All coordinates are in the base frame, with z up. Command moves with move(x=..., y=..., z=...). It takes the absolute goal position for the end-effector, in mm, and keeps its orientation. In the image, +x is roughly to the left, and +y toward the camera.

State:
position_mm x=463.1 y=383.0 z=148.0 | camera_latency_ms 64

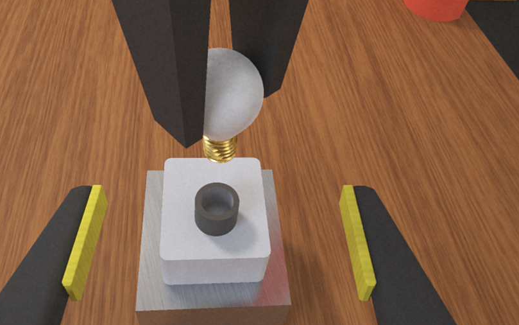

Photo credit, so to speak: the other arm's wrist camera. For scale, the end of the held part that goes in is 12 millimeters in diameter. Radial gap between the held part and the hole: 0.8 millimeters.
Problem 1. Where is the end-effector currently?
x=463.1 y=383.0 z=148.0
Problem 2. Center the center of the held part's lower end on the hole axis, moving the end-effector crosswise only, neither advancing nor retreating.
move(x=462.9, y=383.0, z=148.0)
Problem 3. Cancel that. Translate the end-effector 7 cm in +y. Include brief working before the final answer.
Now at x=463.1 y=383.0 z=148.0
Move by x=0.0 y=70.0 z=0.0
x: 463.1 + 0.0 = 463.1
y: 383.0 + 70.0 = 453.0
z: 148.0 + 0.0 = 148.0
So: move(x=463.1, y=453.0, z=148.0)
